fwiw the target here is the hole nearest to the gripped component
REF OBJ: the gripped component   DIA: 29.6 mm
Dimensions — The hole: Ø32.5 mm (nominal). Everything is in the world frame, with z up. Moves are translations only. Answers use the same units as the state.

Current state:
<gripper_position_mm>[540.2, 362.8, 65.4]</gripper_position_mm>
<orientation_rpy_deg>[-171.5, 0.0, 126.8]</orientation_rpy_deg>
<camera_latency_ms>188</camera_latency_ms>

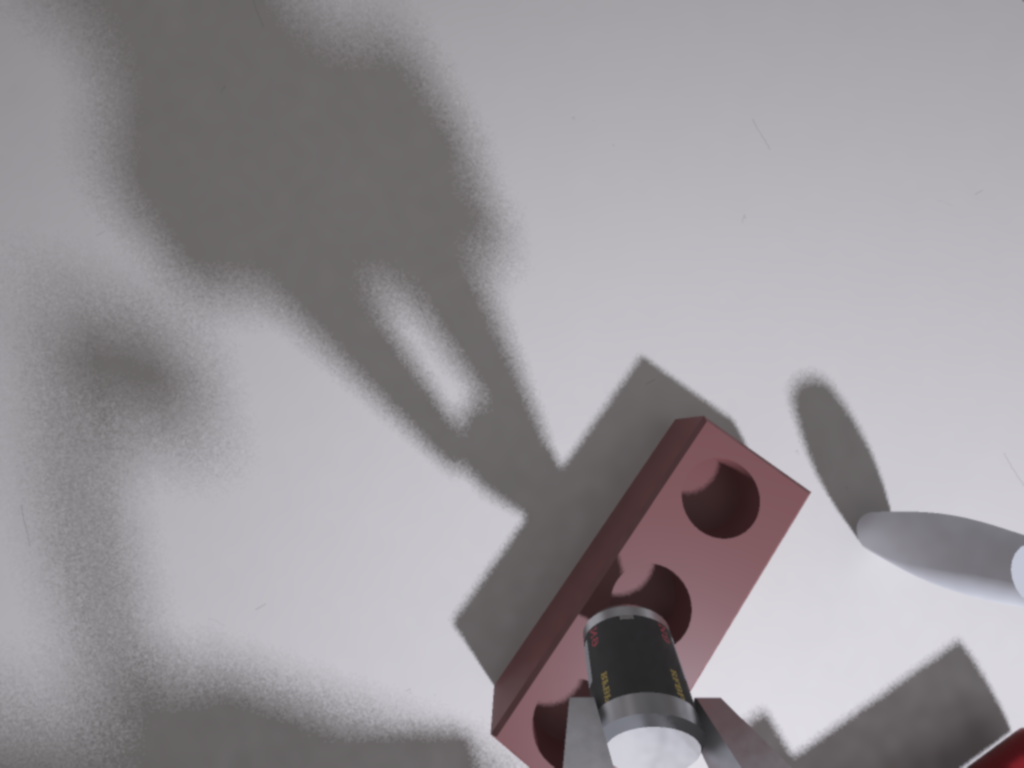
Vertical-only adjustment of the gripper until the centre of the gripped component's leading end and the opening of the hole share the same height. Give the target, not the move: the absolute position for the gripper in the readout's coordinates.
[540.2, 362.8, 50.4]
